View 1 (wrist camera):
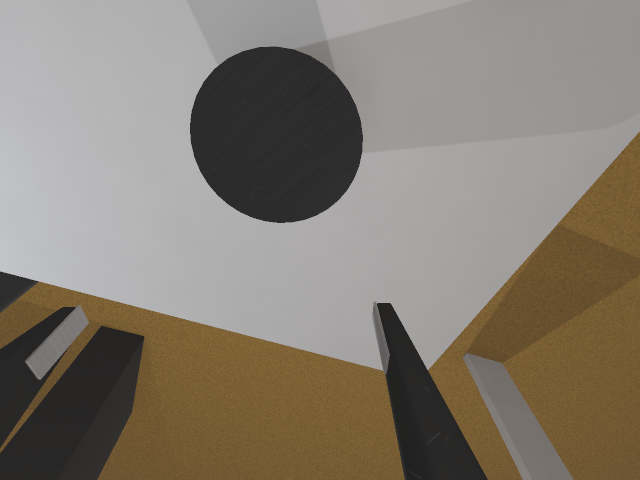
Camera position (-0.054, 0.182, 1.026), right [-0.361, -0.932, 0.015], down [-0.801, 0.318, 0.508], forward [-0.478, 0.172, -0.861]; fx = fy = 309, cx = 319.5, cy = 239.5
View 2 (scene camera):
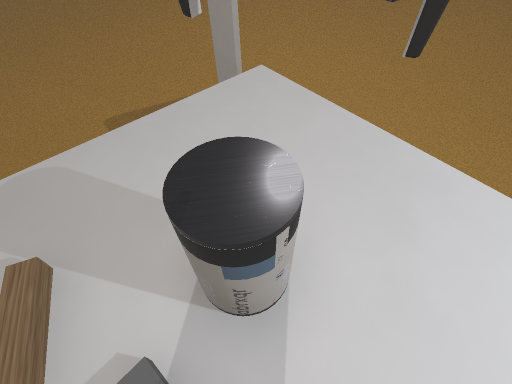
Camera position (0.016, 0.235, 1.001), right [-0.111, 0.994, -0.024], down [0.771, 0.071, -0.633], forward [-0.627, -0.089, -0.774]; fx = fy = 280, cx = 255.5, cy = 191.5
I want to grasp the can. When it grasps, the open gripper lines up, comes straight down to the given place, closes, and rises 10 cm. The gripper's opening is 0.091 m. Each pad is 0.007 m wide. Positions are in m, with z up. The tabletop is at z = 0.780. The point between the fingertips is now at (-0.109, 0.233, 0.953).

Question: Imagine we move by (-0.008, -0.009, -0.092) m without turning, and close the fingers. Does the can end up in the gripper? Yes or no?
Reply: No

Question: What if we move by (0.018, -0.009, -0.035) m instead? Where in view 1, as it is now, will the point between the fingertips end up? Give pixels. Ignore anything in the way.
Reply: (247, 208)

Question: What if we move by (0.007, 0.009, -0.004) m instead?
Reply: (198, 295)

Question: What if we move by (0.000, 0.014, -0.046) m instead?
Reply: (226, 248)
